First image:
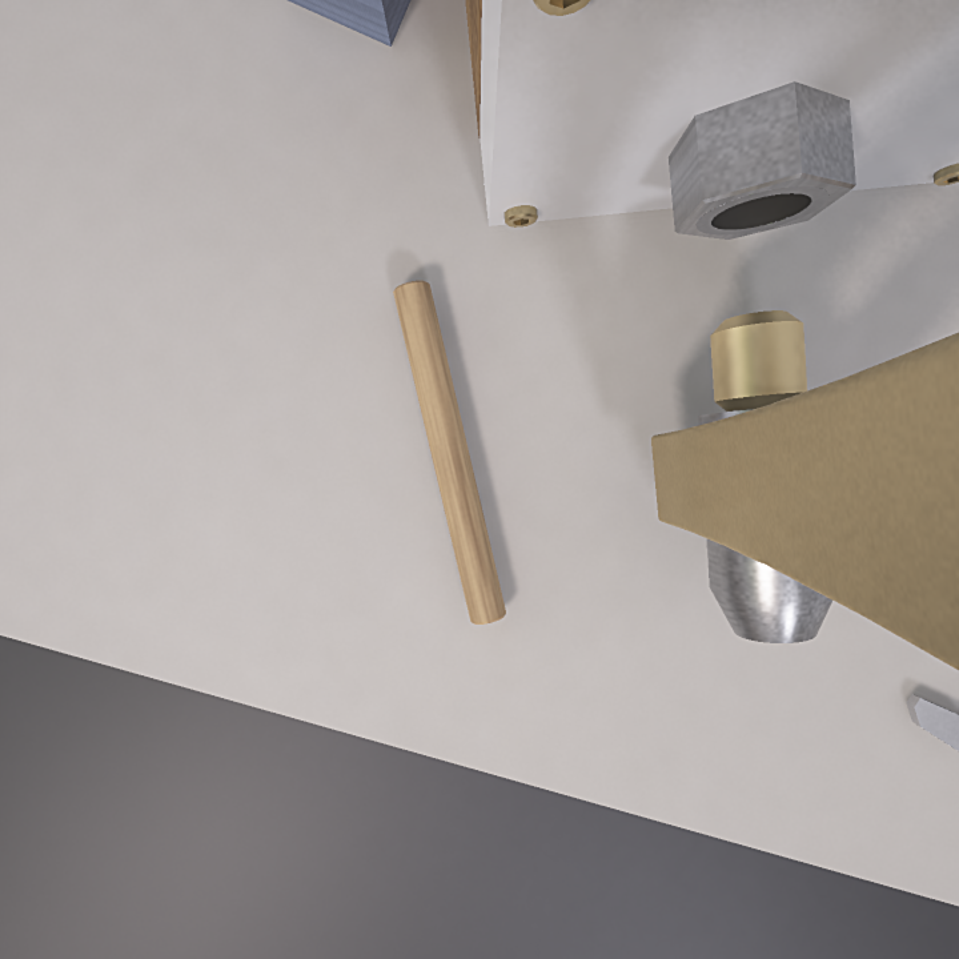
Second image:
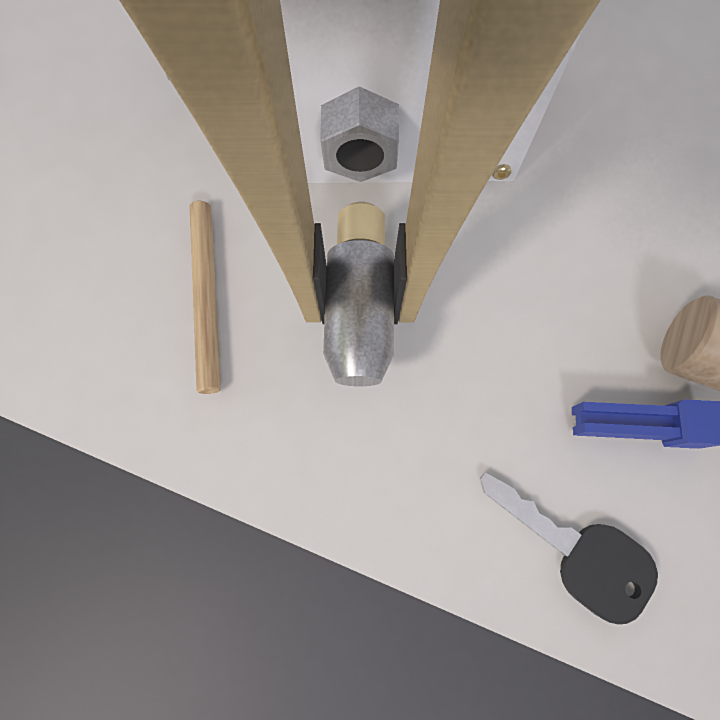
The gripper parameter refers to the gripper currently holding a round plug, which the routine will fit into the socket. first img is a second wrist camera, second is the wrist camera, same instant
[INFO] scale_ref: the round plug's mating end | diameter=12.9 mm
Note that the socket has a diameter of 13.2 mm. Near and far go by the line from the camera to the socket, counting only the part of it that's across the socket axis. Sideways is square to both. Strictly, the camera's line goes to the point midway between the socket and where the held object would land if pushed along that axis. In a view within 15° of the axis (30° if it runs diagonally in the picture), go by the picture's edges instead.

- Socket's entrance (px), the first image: [759, 212]
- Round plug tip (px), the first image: [754, 317]
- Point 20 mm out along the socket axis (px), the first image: [771, 353]
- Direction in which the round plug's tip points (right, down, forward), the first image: [-0.08, -1.00, -0.04]
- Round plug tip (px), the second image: [361, 211]
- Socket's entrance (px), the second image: [360, 156]
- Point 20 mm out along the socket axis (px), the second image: [360, 220]
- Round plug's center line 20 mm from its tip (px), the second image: [360, 277]
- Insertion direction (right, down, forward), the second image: [0.00, -0.96, 0.27]
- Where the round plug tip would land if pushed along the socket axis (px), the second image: [361, 168]
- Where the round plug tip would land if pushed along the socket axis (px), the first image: [747, 225]
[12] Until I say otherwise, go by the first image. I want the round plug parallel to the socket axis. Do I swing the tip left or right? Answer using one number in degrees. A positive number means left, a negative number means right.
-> 1
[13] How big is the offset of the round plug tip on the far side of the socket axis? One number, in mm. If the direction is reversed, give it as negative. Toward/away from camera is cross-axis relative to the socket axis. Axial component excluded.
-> 4.7
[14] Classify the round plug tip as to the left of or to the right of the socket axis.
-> Left
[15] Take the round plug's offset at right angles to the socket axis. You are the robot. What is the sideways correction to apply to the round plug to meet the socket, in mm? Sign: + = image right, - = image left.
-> +1.9 mm
